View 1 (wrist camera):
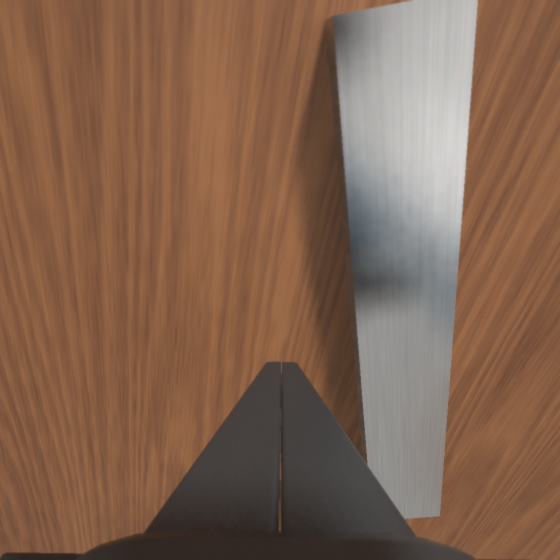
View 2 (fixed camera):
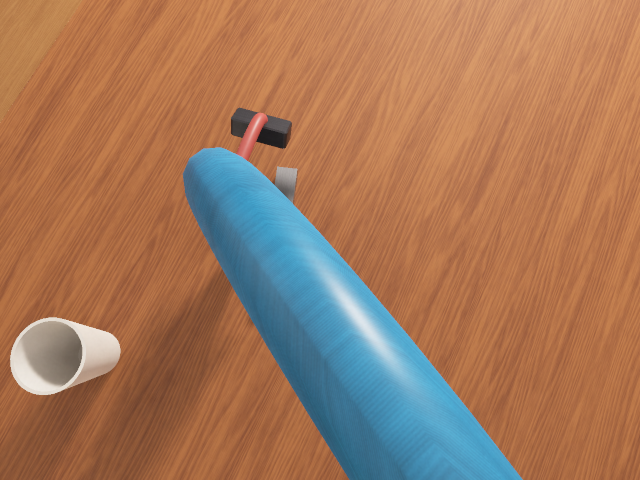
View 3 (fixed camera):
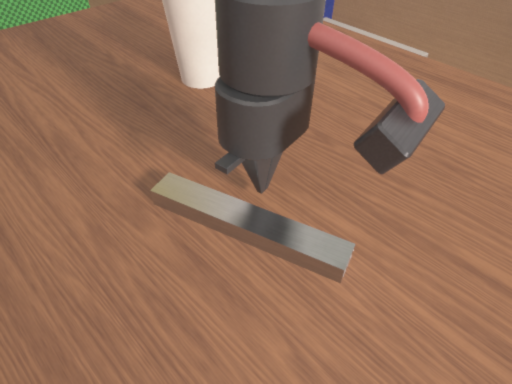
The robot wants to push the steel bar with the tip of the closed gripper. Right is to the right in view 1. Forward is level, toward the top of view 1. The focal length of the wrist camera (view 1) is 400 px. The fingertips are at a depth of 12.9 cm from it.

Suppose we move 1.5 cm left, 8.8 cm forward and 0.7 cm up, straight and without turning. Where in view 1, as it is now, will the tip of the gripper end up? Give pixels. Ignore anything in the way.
(206, 53)

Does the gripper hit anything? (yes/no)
no

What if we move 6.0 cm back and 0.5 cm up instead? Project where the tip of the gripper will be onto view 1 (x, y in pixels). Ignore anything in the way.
(281, 492)

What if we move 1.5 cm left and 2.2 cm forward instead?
(232, 310)
